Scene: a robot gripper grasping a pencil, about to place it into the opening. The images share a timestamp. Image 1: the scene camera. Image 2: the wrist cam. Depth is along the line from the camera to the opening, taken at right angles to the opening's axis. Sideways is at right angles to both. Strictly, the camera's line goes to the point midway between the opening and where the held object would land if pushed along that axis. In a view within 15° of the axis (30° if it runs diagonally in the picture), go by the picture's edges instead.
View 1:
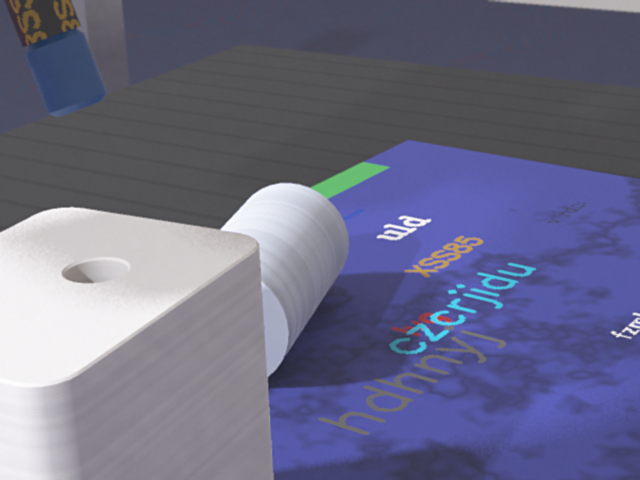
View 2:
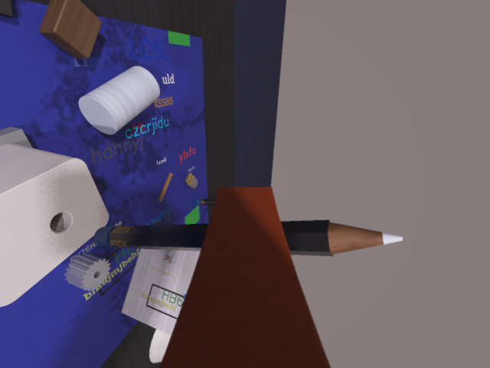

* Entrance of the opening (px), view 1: [96, 269]
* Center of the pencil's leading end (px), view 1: [80, 108]
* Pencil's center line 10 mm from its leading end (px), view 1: [55, 45]
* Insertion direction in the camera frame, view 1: [0.04, 0.93, 0.36]
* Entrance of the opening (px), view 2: [62, 222]
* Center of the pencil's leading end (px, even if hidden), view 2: [103, 237]
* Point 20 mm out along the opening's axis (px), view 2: [92, 233]
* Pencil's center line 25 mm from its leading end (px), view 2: [139, 237]
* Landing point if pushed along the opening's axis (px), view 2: [62, 222]
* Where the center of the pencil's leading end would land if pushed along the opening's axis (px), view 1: [97, 269]
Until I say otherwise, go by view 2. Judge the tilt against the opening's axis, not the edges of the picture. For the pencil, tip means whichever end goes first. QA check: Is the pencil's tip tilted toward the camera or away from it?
The tip is tilted 17° away from the camera.
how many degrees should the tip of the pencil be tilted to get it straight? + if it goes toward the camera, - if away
+17°
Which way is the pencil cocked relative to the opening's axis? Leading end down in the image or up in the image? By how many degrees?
10° down
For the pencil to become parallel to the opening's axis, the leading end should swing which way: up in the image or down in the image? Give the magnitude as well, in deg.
10° up
